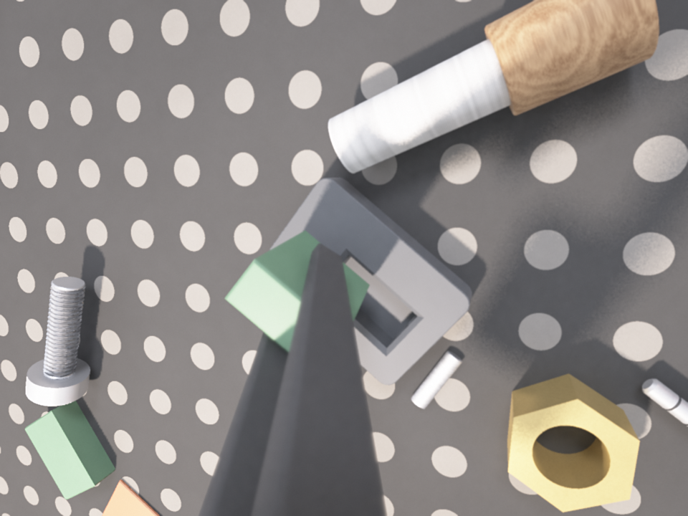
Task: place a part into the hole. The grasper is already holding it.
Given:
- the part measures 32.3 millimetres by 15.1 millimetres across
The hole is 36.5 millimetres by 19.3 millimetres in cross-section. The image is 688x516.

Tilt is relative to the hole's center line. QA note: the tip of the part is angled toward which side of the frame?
Left
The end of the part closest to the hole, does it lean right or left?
It leans left.
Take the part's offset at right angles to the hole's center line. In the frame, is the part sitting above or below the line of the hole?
Above
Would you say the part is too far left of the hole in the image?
Yes
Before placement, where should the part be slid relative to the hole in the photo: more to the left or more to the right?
It should be slid more to the right.
